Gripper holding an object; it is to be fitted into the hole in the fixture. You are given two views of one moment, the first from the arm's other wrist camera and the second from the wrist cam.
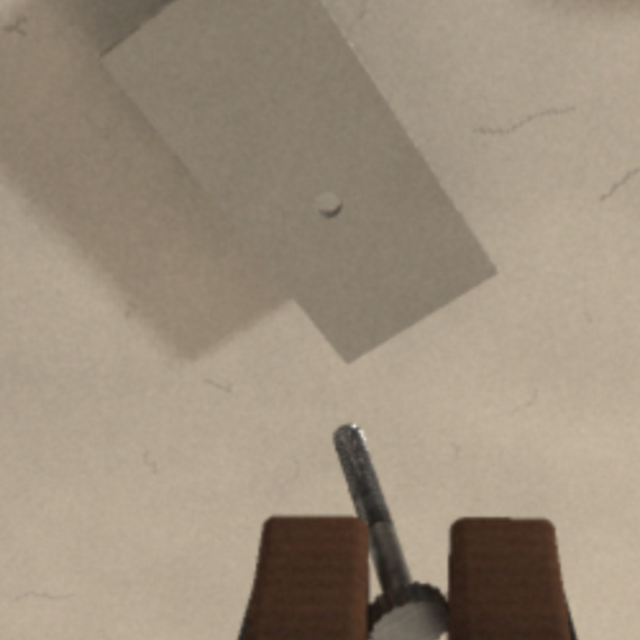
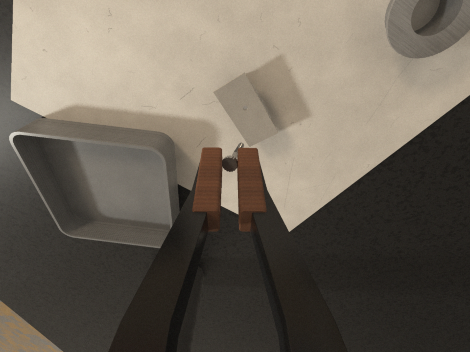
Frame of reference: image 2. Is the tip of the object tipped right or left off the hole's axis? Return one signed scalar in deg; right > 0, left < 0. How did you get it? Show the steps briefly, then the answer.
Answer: Tip at (241, 145)
20 mm back along its center line: (231, 161)
If it were straight, that would be at (239, 167)
The difference has a component of 8.1 px left
At about 2.19 px/mm, that's 8.1 / 2.19 = 3.7 mm
Its back end leans asin(3.7 / 20) = 11° that way, so its tip points right
=> 11
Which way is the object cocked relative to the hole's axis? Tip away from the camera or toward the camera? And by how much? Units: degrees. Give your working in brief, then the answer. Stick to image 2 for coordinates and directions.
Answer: Tip at (241, 145)
20 mm back along its center line: (231, 161)
If it were straight, that would be at (239, 167)
The difference has a component of 4.8 px toward the camera
At about 1.78 px/mm, that's 4.8 / 1.78 = 2.7 mm
Its back end leans asin(2.7 / 20) = 8° that way, so its tip points away from the camera
=> Away, 8 degrees
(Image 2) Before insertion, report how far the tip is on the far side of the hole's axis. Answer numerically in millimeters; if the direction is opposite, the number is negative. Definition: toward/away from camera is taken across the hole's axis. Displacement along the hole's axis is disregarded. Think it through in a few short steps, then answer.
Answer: Image 2: tip at (241, 145), hole at (245, 108)
Image 1: tip at (346, 434), hole at (328, 205)
Let g be the gap along the axis, d the offset away from image 2's camera, and s the offset to the right in image 2
s ≈ 0.0 mm
In image 2 it looks 18.9 mm out along the axis: 0.37 g + 0.93 d = 18.9
In image 1 it looks 20.8 mm out along the axis: 0.44 g - 0.9 d - 0.08 s = 20.8
Solving: g = 49.0 mm, d = 0.8 mm
=> 0.8
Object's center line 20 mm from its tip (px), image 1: (399, 592)
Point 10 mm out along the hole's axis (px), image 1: (331, 244)
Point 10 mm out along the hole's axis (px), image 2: (244, 113)
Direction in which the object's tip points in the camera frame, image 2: [0.25, -0.45, 0.85]
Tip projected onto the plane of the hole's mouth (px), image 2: (245, 108)
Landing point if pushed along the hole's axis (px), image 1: (327, 200)
